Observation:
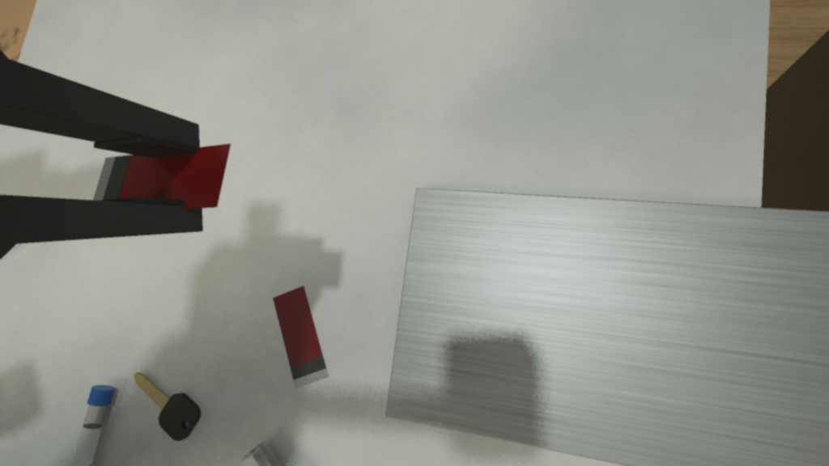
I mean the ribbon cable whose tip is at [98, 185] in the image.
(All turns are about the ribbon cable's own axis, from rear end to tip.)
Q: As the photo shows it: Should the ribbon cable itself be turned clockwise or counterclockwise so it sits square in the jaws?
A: Counterclockwise

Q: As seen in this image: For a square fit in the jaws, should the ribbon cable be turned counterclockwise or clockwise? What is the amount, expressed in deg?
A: Counterclockwise, 18.3°

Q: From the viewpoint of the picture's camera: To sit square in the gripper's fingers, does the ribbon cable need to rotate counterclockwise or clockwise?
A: Counterclockwise

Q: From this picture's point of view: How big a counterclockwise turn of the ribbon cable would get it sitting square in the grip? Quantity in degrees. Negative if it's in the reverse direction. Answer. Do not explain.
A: 18.3
